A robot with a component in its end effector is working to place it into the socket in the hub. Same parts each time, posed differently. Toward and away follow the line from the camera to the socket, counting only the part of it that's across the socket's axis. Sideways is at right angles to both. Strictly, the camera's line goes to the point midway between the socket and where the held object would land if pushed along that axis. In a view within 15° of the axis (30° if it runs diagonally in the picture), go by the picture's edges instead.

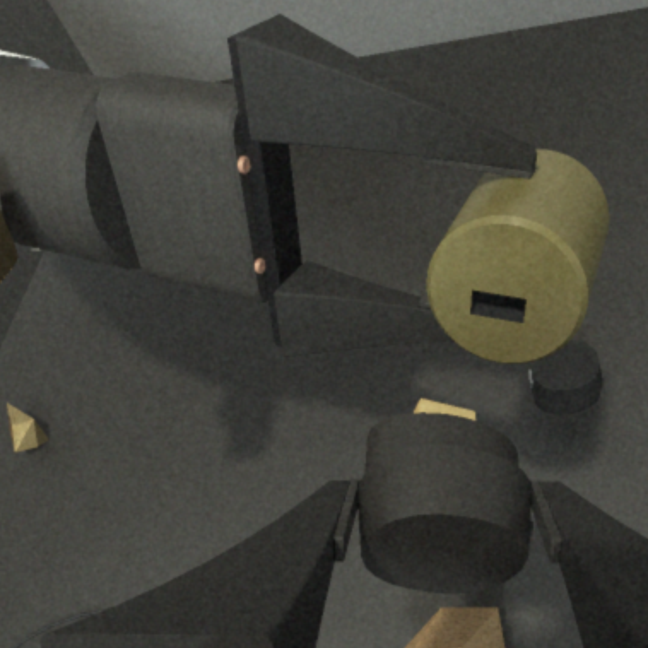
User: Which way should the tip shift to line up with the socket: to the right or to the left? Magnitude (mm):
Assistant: right, 2 mm
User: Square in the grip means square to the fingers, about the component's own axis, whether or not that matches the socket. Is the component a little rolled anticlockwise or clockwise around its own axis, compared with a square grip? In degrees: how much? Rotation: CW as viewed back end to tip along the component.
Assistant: clockwise, 19.3°
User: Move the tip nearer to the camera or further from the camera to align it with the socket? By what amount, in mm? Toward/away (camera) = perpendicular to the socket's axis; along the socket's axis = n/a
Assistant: nearer, 7 mm
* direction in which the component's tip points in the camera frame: [0.02, -0.82, 0.58]
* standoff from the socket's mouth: 42 mm

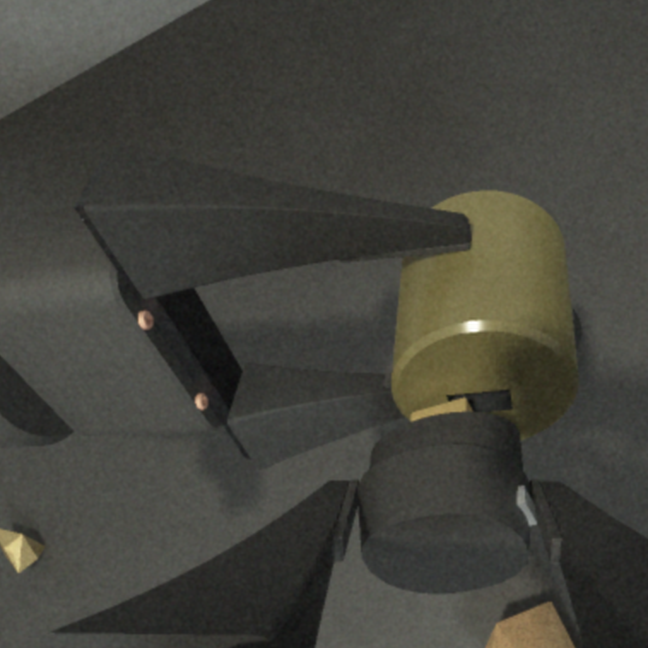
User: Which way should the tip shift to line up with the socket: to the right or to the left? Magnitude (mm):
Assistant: right, 9 mm
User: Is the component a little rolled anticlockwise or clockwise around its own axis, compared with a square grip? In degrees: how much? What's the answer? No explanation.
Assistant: anticlockwise, 23.1°
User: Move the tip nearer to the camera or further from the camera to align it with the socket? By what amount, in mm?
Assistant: nearer, 2 mm
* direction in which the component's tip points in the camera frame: [0.02, -0.82, 0.58]
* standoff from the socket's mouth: 2 mm

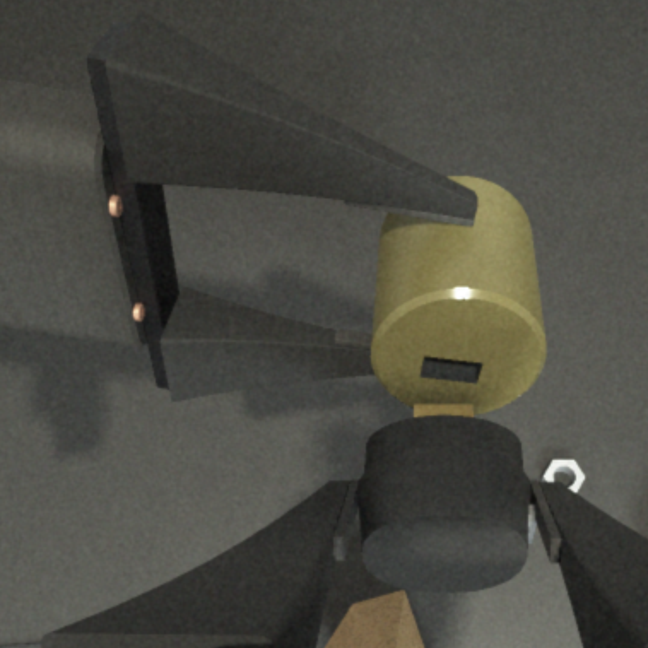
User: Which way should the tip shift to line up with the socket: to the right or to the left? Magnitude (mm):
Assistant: right, 2 mm
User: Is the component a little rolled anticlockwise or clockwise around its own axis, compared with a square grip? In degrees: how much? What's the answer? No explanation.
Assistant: 0.0°
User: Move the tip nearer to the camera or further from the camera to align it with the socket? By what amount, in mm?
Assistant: 0 mm
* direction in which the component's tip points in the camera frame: [0.02, -0.82, 0.58]
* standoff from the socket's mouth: 15 mm

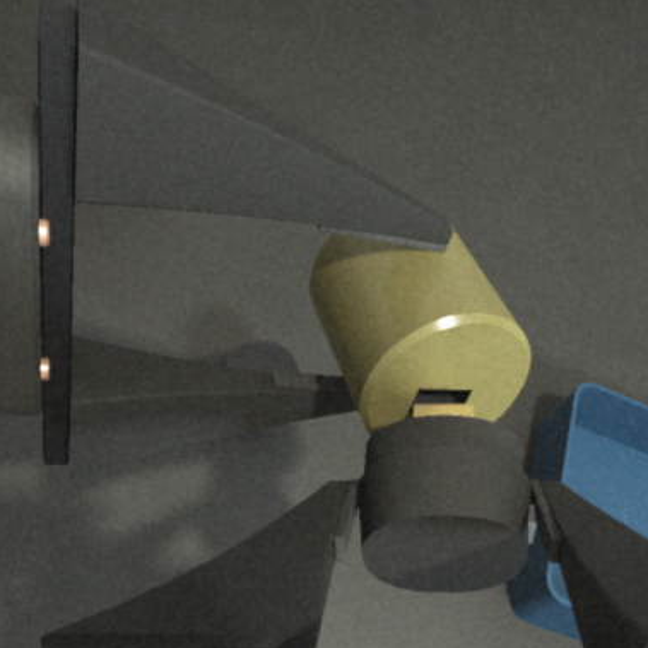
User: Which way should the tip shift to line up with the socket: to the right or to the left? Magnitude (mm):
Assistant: right, 1 mm
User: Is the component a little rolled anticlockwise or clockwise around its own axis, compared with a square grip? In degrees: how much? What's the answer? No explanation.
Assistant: 0.0°
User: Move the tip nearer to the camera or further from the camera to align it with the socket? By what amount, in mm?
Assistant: nearer, 1 mm
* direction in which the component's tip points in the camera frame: [0.02, -0.82, 0.58]
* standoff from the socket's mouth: 3 mm

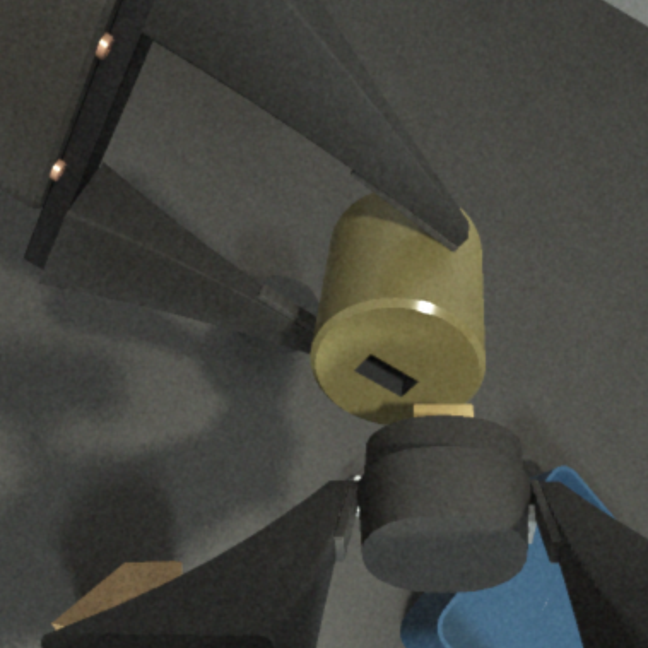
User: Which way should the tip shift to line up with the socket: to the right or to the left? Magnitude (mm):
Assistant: left, 15 mm
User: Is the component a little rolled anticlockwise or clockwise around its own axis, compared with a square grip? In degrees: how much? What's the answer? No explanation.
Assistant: 0.0°
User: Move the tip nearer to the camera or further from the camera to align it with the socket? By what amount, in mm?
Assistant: further, 1 mm
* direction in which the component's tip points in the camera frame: [0.02, -0.82, 0.58]
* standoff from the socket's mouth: 13 mm

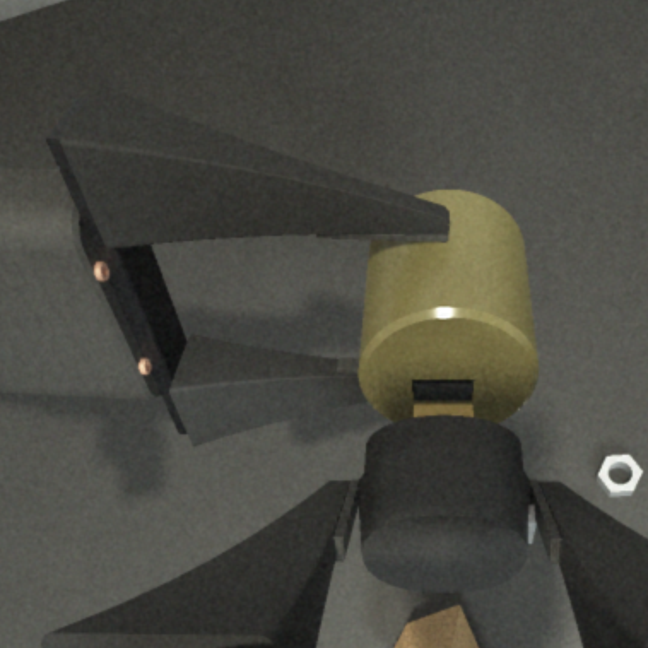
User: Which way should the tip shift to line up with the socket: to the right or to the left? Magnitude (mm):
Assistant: 0 mm
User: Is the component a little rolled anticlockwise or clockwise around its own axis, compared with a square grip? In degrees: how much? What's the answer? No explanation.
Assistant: 0.0°
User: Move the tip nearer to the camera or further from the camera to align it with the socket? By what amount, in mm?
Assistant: 0 mm
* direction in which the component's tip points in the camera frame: [0.02, -0.82, 0.58]
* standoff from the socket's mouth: 8 mm

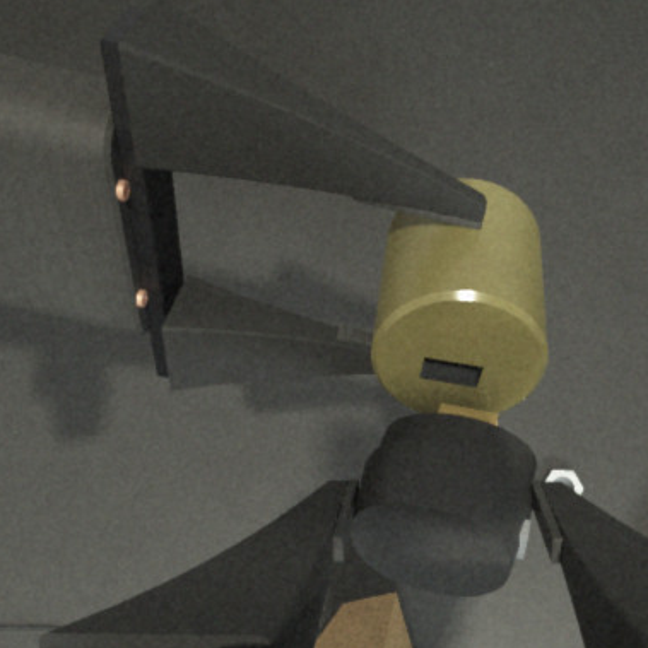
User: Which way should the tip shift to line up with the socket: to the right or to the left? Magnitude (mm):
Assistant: left, 5 mm
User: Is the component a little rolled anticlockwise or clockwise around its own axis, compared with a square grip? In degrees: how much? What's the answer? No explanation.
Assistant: clockwise, 0.3°
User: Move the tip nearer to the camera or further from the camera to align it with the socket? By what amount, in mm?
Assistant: nearer, 1 mm
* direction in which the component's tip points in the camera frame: [0.26, -0.77, 0.59]
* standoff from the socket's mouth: 14 mm

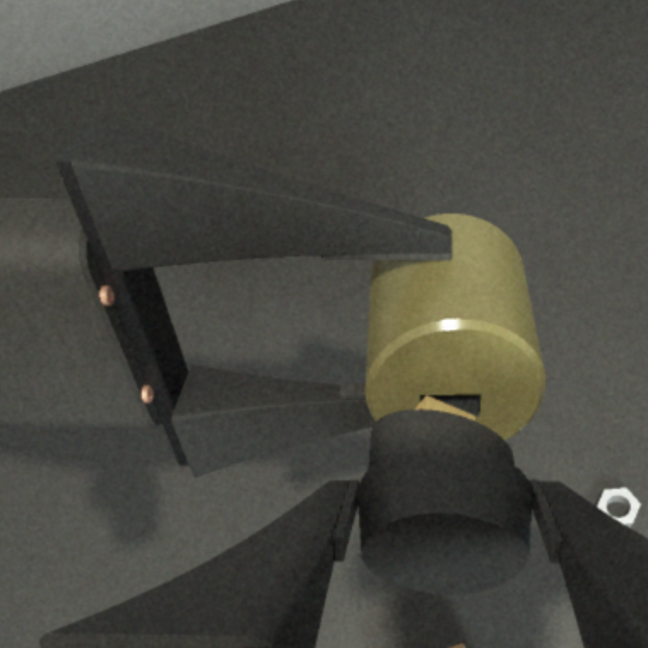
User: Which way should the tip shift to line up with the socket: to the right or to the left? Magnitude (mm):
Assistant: right, 2 mm
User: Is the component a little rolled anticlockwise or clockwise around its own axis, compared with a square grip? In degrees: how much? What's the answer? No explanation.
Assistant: clockwise, 31.6°
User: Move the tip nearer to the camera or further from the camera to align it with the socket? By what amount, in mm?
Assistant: further, 2 mm
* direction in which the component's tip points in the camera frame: [0.02, -0.82, 0.58]
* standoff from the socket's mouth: 4 mm
